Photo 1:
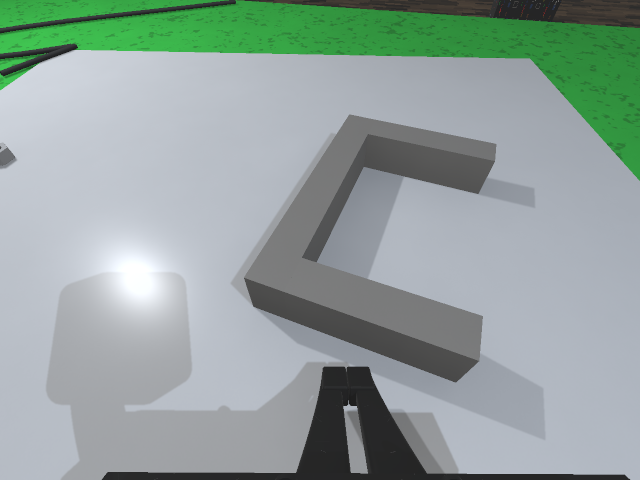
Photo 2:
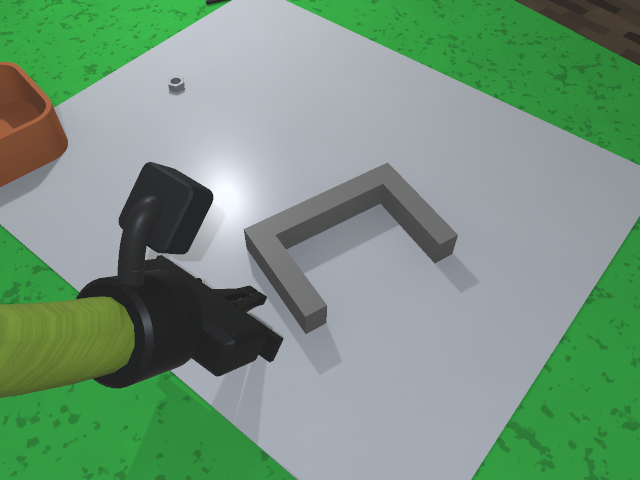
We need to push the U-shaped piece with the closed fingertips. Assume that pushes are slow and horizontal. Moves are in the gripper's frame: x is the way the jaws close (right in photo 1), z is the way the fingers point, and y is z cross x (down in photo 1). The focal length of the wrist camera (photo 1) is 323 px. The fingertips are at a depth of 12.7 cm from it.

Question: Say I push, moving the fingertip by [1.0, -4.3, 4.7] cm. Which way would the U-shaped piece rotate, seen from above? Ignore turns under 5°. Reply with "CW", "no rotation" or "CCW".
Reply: no rotation

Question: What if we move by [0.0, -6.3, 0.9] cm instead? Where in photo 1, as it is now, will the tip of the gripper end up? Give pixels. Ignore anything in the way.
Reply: [346, 212]
